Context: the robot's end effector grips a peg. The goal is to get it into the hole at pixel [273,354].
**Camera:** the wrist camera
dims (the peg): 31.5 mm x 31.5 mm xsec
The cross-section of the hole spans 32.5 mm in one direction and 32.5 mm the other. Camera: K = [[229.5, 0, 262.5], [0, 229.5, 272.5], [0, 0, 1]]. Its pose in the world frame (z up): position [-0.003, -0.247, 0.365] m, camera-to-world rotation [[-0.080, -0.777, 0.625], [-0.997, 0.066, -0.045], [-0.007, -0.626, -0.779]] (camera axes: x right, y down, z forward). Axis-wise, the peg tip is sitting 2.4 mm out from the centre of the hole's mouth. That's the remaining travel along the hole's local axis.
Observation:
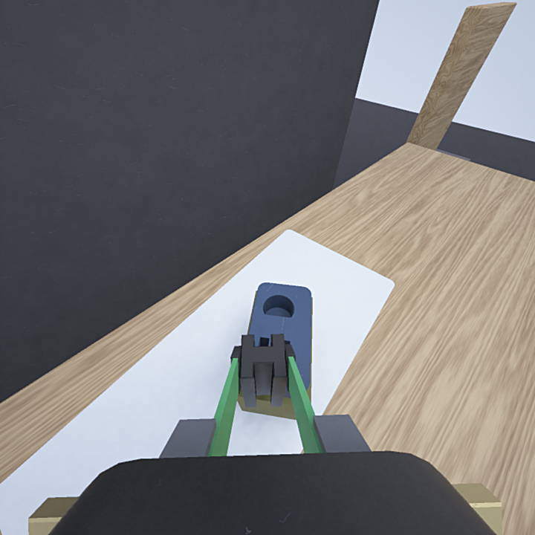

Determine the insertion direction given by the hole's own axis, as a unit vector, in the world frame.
[0.00, 0.00, -1.00]

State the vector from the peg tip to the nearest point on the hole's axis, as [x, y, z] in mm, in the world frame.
[31.2, -12.6, 0.0]

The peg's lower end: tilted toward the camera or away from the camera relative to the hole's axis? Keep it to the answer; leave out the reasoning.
toward

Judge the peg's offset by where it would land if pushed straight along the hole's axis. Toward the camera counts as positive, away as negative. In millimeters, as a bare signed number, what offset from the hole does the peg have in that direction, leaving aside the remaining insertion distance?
33

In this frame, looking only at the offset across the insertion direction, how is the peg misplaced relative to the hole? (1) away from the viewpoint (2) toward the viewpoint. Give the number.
2

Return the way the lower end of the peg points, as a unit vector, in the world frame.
[-0.08, 0.01, -1.00]

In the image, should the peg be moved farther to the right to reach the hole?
Yes

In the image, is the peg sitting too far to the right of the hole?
No

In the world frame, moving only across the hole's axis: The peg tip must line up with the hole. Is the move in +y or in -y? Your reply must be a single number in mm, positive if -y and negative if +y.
13

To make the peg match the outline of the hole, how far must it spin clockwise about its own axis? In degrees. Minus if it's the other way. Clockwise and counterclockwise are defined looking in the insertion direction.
10

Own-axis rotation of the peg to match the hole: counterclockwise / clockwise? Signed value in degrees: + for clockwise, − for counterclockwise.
10

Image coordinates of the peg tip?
[263, 387]

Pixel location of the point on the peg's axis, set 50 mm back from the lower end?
[263, 366]

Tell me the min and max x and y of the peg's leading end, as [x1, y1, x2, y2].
[246, 371, 280, 406]

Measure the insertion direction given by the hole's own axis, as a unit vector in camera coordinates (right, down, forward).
[0.01, 0.63, 0.78]

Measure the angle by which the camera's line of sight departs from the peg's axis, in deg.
17 degrees

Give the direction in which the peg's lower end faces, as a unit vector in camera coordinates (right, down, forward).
[0.00, 0.69, 0.73]

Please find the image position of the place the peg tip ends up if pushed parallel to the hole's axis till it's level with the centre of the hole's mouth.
[263, 388]
